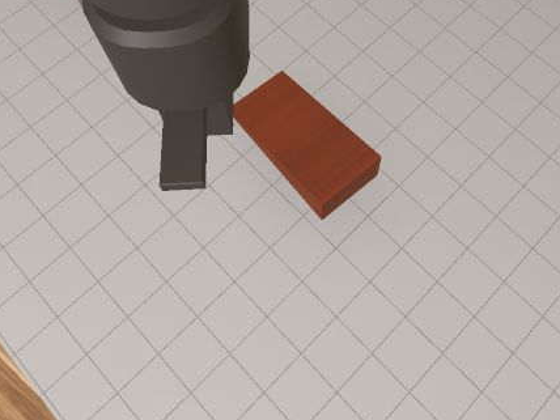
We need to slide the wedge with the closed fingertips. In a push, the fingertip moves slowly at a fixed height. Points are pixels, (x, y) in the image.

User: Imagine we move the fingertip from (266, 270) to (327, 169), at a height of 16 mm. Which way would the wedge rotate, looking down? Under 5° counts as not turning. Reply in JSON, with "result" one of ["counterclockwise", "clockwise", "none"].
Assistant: {"result": "counterclockwise"}
